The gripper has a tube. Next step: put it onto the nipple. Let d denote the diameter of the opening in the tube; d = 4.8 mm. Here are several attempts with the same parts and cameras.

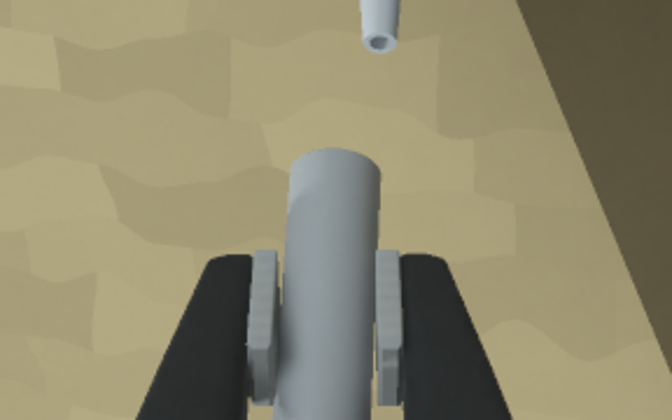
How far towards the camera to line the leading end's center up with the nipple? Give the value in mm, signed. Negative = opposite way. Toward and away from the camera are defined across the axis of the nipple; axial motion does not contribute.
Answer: 9.9
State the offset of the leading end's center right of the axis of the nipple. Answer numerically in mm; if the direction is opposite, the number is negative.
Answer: -4.3
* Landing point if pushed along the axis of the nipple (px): (337, 99)
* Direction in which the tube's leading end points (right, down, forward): [0.04, -0.90, 0.44]
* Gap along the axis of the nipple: 9.0 mm

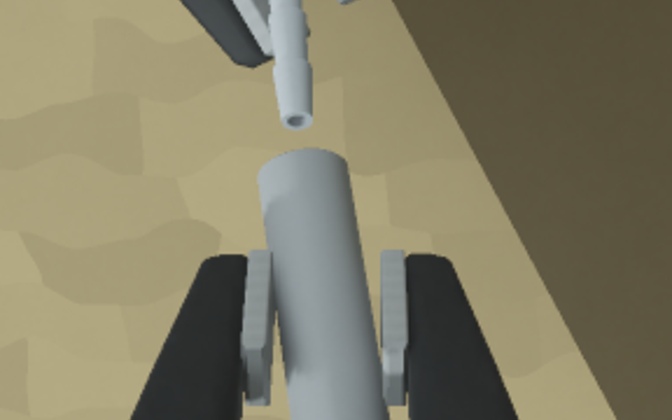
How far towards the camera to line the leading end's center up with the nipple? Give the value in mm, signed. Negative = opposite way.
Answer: -2.5
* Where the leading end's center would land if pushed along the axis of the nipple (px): (296, 107)
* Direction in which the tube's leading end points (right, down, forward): [-0.15, -0.91, 0.40]
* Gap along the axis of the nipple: 8.1 mm

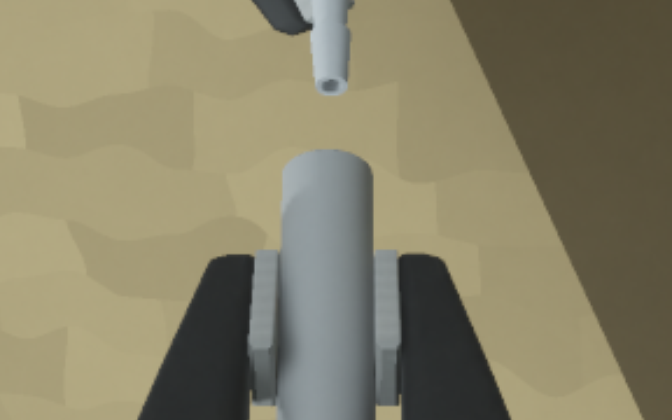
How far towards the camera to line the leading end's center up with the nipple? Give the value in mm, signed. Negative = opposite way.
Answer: 4.1
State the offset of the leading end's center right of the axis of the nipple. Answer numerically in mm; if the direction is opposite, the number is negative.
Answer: -0.6
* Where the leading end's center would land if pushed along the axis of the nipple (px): (326, 110)
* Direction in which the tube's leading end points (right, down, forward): [0.00, -0.88, 0.48]
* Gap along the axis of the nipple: 8.2 mm

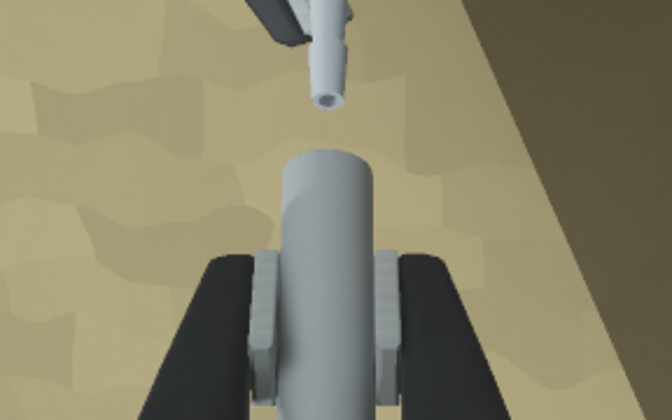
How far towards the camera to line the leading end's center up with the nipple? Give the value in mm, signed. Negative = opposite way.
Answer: 0.0
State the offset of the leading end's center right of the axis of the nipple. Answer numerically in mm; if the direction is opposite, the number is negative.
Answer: 0.0
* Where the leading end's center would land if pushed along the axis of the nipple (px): (328, 100)
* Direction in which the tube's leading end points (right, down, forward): [0.00, -0.88, 0.48]
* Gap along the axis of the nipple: 9.3 mm

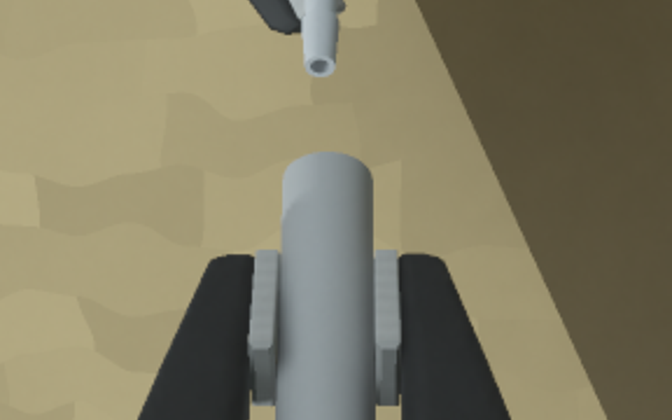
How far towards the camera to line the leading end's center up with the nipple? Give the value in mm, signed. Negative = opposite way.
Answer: -0.4
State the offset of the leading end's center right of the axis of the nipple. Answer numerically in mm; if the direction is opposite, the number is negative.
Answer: 1.0
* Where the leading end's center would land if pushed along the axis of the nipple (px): (328, 64)
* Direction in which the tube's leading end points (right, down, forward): [0.00, -0.82, 0.57]
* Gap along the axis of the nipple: 16.7 mm

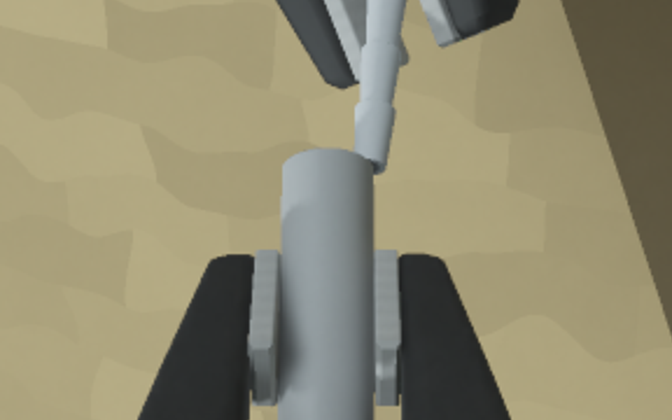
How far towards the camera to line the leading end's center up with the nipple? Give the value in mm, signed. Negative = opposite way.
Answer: -0.2
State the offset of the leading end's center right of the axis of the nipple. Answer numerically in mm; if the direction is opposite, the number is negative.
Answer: -4.3
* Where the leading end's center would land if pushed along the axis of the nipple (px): (328, 162)
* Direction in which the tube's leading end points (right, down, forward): [0.00, -0.93, 0.36]
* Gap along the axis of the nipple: 0.6 mm

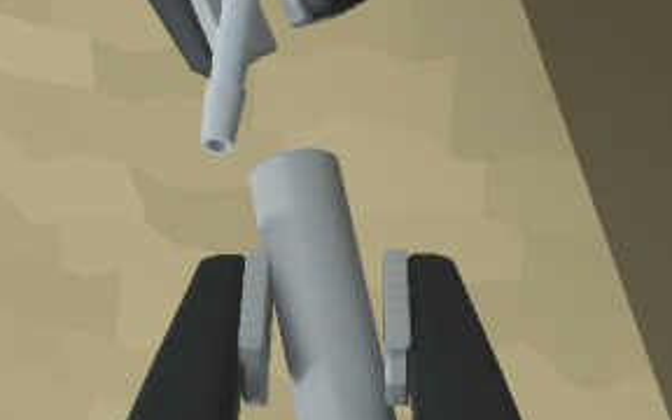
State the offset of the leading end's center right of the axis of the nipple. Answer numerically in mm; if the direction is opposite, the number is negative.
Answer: 8.2
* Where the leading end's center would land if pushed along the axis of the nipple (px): (295, 154)
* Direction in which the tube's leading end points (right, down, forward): [-0.20, -0.93, 0.31]
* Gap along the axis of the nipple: 1.6 mm

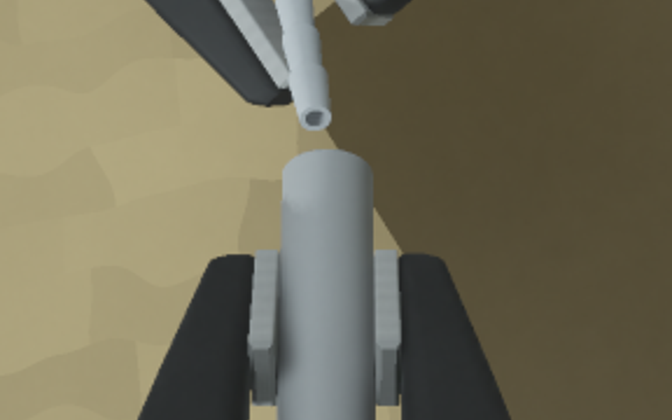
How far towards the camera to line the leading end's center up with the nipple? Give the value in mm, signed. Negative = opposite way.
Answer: 1.7
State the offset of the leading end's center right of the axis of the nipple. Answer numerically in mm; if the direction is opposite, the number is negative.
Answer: 0.2
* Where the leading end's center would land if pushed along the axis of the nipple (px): (319, 130)
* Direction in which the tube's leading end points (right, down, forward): [0.00, -0.88, 0.48]
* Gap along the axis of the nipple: 7.0 mm
